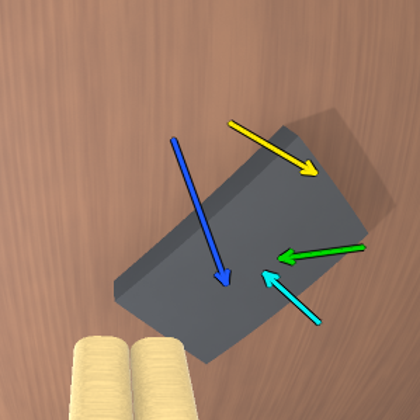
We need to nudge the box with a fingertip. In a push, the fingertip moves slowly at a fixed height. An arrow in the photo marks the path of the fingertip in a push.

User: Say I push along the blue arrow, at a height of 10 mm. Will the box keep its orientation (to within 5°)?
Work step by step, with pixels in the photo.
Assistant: The push goes from [173, 139] to [226, 283].
In the photo, it goes mostly down.
The center of mass is at [245, 259].
The push's line passes left of the center of mass.
Pushing down, left of the center of mass, turns it counterclockwise.
Answer: No.
